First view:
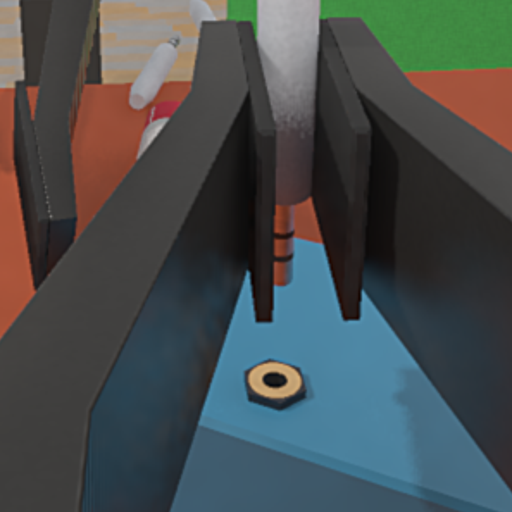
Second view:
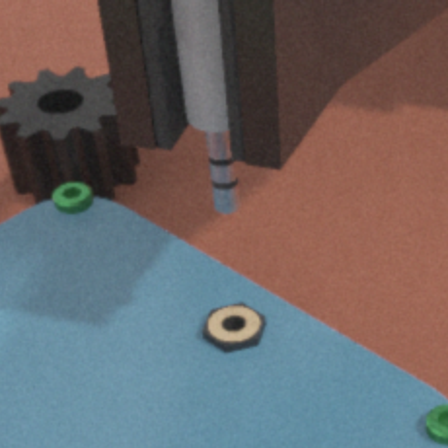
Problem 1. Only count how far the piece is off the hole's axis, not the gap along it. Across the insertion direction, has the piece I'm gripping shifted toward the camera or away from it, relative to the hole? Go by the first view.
It has shifted toward the camera.
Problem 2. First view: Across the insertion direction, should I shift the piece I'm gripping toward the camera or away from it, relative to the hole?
I should shift it away from the camera.
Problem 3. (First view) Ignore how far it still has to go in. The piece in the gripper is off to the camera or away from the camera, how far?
To the camera, 3 mm.
